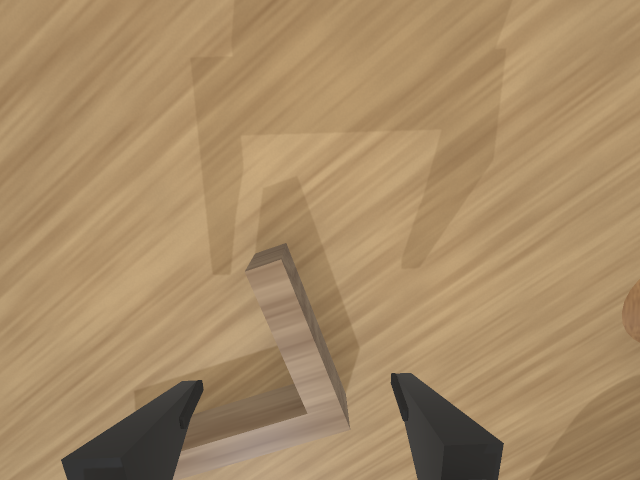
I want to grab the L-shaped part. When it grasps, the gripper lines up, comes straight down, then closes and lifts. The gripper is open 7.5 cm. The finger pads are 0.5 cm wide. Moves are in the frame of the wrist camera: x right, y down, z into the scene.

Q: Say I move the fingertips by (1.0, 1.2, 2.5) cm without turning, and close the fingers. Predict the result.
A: It's held firmly, and lifts cleanly.
